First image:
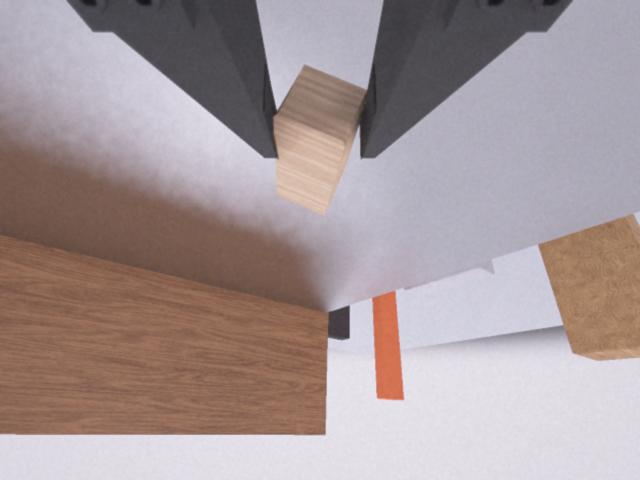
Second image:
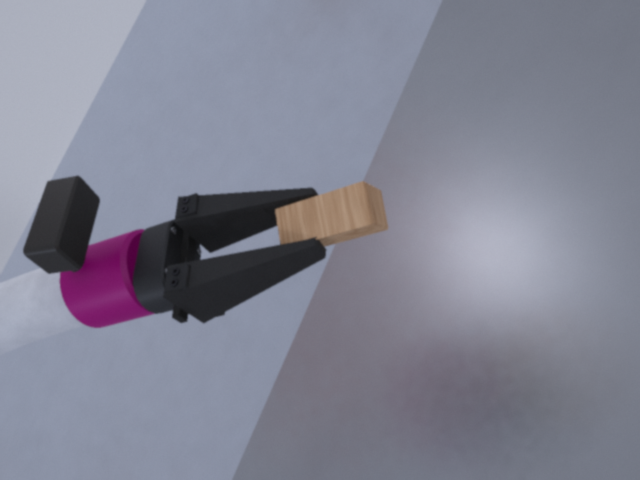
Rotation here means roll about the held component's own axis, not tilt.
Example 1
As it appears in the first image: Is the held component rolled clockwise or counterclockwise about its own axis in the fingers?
Clockwise
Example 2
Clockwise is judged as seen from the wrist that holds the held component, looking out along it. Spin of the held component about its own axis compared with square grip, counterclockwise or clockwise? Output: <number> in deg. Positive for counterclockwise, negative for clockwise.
-23
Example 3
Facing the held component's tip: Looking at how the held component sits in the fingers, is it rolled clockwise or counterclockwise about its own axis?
Counterclockwise
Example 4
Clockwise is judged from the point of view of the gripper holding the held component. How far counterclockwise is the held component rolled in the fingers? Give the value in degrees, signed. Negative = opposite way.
-23
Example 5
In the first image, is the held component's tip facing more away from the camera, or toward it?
Away
